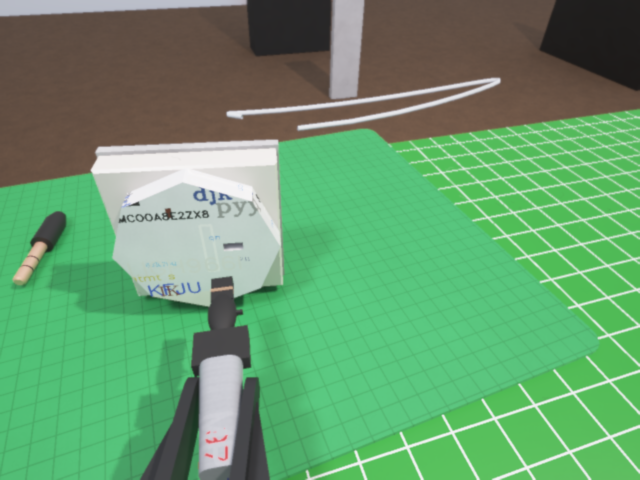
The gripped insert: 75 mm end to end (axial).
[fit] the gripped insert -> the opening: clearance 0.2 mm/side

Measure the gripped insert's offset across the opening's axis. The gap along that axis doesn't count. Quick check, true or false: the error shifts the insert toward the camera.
True

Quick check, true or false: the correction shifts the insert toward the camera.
False

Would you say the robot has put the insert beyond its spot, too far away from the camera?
No

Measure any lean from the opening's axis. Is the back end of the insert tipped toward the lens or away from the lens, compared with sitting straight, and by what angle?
Toward the lens, 3°

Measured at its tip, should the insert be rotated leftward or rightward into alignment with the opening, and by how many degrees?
Rightward, 2°

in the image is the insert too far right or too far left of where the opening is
too far left

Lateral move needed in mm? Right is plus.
3.6 mm
